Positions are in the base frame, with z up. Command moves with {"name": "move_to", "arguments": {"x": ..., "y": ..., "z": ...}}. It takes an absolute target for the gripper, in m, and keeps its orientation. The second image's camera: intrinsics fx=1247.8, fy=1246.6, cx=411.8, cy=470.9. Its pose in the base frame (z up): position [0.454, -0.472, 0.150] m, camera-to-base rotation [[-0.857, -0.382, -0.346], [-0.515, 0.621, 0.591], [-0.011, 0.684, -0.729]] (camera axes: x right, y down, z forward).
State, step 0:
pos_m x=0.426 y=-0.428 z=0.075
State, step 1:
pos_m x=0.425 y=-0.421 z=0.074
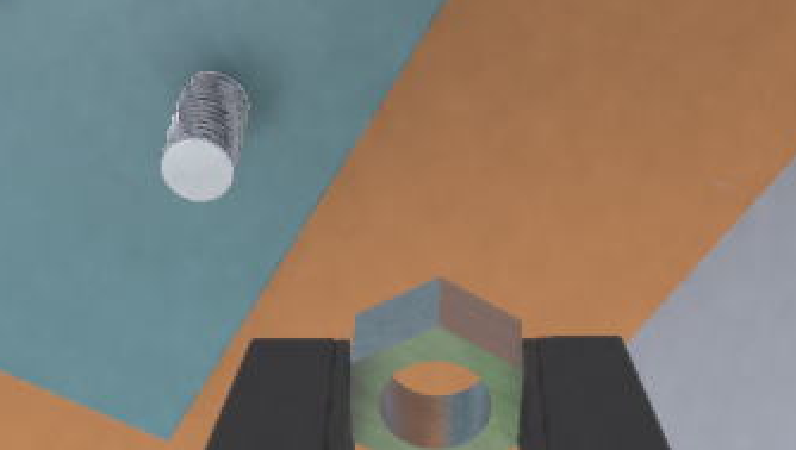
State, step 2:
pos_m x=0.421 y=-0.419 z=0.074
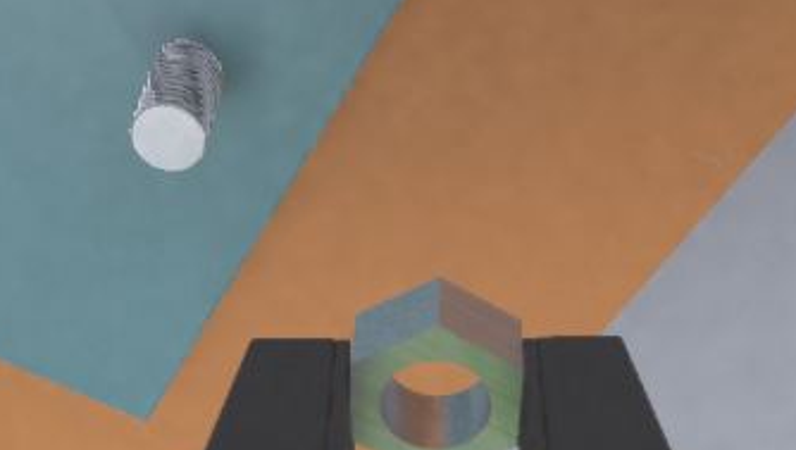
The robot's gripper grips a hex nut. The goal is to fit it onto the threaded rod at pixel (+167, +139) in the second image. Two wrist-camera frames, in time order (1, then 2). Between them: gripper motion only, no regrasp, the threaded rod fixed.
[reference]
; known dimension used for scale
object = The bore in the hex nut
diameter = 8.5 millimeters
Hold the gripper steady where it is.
{"name": "move_to", "arguments": {"x": 0.421, "y": -0.419, "z": 0.074}}
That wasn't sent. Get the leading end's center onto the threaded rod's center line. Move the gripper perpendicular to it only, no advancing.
{"name": "move_to", "arguments": {"x": 0.444, "y": -0.403, "z": 0.074}}
